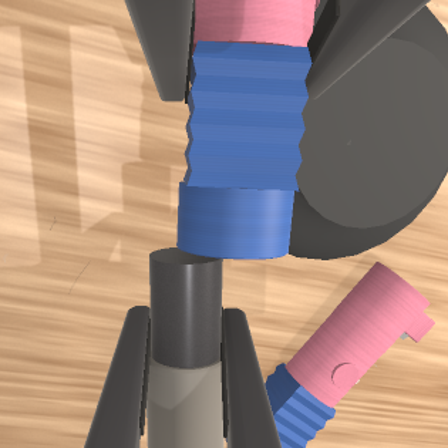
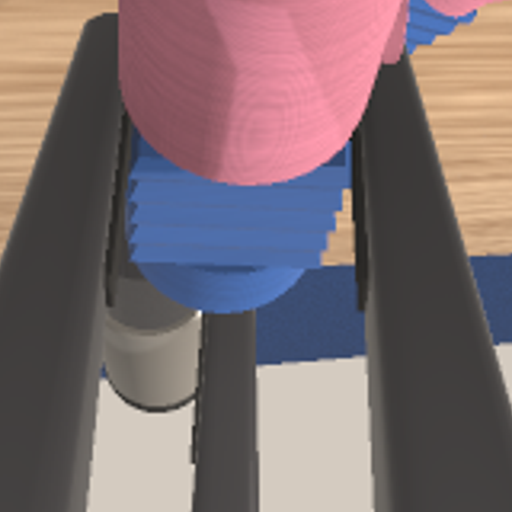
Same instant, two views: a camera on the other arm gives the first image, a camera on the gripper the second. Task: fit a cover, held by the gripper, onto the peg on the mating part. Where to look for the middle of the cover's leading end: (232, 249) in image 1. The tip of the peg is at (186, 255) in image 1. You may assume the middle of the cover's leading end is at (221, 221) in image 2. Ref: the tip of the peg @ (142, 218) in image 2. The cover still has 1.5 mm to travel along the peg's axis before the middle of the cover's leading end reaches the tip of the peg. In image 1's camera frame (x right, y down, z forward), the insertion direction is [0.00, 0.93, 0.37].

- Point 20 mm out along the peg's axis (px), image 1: (186, 167)
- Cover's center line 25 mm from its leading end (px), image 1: (239, 137)
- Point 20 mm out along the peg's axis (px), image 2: (136, 163)
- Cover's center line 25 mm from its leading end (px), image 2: (234, 141)
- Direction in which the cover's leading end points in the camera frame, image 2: [-0.11, 0.47, 0.87]
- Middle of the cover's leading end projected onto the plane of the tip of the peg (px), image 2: (221, 225)
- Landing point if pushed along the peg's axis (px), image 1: (231, 255)

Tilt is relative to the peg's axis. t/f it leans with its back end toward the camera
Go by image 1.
false

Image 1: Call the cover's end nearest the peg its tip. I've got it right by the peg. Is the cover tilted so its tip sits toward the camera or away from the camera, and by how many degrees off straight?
Tip toward the camera, 3°

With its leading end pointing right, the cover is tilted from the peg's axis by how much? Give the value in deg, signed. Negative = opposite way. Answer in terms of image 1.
-2

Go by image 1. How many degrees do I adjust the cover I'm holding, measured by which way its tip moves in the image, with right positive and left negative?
2°

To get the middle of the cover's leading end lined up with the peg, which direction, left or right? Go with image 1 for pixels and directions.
Left
